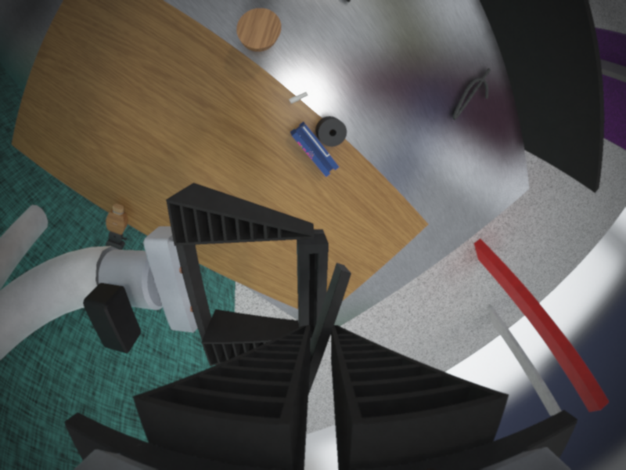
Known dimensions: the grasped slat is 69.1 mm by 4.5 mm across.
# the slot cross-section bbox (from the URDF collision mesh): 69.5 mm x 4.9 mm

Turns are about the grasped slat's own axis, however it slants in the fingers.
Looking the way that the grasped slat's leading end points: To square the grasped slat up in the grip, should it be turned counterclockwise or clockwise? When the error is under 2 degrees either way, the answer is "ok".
Counterclockwise
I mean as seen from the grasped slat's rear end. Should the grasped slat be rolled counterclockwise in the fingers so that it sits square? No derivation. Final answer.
Yes
